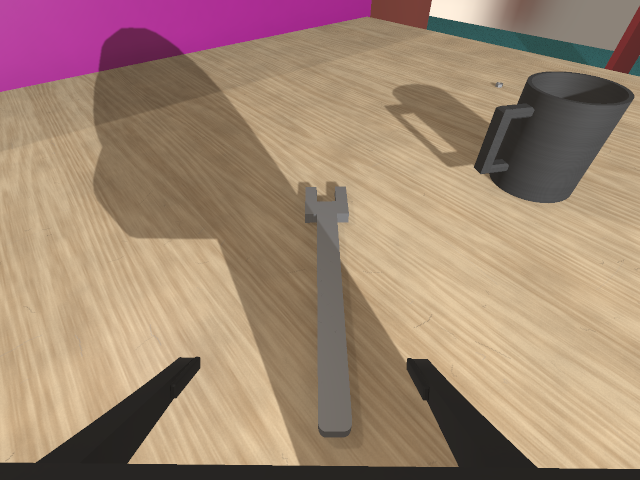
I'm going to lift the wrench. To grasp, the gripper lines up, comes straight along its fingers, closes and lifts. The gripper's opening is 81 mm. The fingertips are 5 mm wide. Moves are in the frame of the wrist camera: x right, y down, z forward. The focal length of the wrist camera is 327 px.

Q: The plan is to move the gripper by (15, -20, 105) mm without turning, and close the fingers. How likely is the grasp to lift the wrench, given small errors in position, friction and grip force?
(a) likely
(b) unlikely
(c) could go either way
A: c

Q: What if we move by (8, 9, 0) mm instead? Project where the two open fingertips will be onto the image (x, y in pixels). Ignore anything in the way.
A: (221, 384) and (427, 386)

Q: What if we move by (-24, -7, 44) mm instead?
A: (186, 317) and (339, 318)

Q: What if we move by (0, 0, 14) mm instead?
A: (212, 349) and (397, 351)

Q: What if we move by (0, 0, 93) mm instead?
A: (250, 310) and (370, 311)
